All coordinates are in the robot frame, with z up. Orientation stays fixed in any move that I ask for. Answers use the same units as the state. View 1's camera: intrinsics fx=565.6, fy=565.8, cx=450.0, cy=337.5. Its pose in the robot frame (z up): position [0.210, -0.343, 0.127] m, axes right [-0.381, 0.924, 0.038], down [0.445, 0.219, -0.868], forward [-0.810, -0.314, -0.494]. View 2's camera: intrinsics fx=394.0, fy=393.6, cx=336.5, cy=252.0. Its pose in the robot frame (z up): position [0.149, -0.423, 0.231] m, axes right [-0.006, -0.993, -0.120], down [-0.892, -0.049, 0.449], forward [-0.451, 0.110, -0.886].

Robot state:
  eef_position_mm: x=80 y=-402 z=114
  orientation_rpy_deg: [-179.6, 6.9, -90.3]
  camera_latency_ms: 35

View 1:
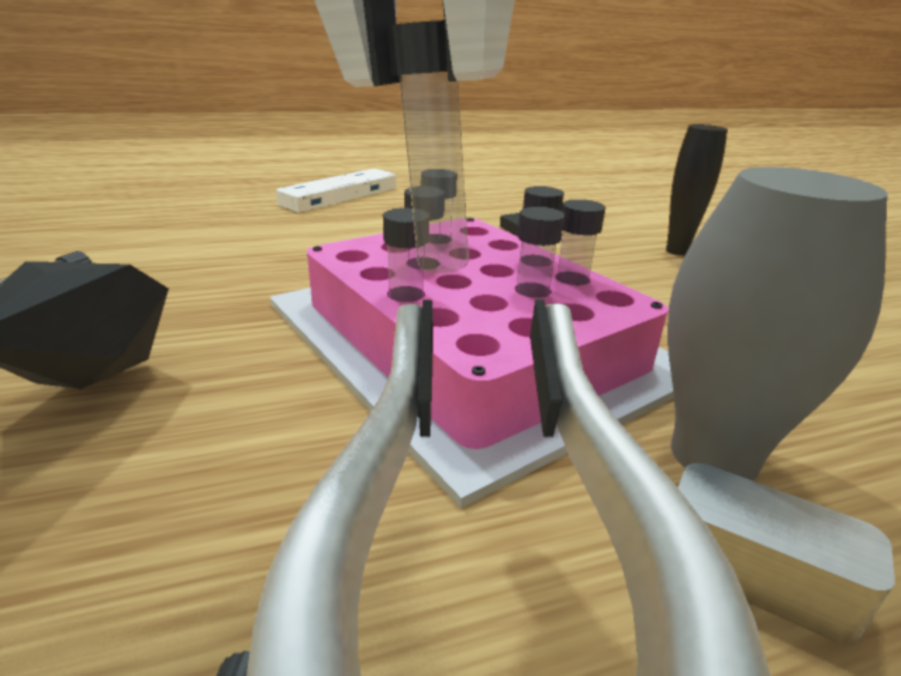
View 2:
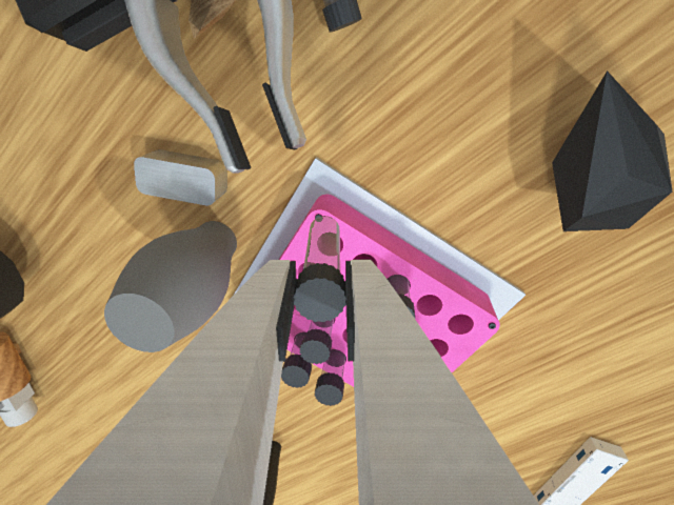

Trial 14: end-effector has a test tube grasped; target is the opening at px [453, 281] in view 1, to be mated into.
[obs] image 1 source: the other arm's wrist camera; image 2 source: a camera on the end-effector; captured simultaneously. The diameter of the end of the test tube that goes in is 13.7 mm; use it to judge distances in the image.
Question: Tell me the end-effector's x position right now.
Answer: 80

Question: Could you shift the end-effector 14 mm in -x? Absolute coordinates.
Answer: x=66 y=-402 z=114
